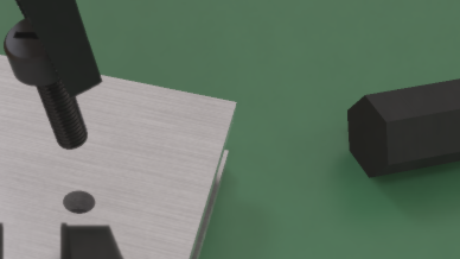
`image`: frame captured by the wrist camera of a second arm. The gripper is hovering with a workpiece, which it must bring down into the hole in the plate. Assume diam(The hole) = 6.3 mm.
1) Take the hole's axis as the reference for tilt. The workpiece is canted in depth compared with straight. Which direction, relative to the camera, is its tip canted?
Away from the camera
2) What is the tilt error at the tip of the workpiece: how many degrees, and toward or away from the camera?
8.2° away from the camera
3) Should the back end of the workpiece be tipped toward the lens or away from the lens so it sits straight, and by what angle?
Away from the lens, 8.2°
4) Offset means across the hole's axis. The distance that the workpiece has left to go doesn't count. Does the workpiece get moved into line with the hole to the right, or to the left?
right
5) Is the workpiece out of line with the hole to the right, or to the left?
left
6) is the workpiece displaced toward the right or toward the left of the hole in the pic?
toward the left
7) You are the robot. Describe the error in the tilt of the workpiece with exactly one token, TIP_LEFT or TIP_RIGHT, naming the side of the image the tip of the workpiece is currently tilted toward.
TIP_RIGHT
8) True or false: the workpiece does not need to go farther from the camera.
False
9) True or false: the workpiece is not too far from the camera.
True
